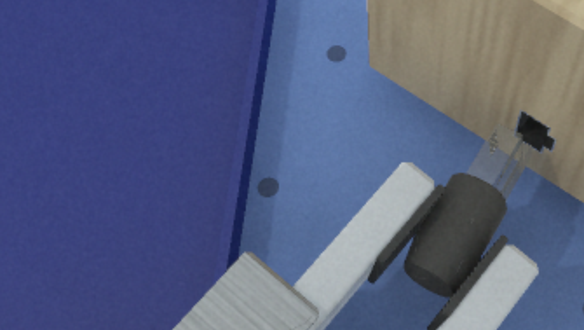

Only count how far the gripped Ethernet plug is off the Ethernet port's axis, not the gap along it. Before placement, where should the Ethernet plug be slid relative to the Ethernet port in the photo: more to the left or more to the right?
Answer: It should be slid more to the right.
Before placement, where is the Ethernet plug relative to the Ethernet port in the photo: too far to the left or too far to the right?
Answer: It's too far to the left.
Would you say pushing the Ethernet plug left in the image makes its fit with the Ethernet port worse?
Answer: Yes
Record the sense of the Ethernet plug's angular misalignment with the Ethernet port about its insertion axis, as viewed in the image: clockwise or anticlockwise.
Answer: anticlockwise
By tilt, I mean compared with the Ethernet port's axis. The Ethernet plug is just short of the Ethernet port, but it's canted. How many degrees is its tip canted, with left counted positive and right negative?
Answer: +5°
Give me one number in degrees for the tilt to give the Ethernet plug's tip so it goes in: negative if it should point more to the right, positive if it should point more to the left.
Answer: -5°
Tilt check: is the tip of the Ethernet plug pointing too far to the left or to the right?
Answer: left
